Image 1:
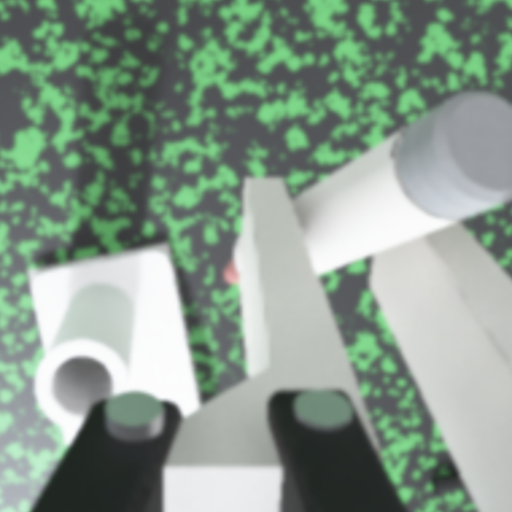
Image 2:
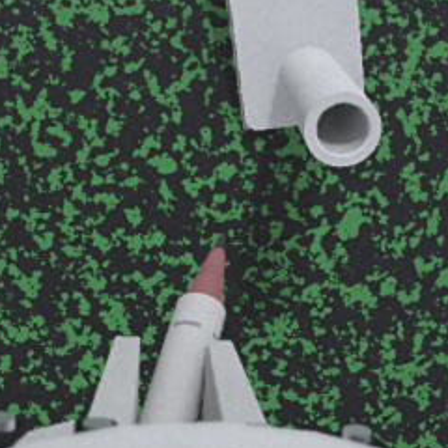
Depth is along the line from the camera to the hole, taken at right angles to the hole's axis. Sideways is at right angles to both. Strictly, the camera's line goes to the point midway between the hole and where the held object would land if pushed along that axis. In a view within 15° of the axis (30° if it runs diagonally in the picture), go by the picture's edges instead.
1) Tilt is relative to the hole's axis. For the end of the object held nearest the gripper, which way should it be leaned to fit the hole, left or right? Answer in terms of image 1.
left
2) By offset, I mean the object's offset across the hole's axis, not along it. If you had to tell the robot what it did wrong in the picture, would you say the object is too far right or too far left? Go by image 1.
I'd say it's too far right.
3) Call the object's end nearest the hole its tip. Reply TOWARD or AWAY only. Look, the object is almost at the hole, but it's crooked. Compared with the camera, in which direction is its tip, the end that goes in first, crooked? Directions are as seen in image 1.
AWAY
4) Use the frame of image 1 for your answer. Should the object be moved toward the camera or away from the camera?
away from the camera
